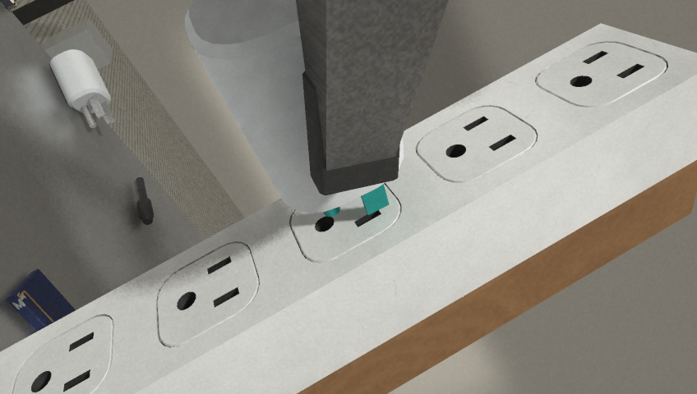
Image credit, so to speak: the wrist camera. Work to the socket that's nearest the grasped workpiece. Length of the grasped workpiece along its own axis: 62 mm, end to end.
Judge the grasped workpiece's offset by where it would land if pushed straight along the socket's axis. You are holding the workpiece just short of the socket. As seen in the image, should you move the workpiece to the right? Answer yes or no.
No
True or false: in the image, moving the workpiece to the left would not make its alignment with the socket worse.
True
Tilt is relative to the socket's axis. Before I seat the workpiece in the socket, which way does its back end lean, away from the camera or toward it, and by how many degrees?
Toward the camera, by 11 degrees.
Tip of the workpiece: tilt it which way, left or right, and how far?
3° to the right
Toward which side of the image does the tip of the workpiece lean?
Left
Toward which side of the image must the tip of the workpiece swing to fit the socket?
Right
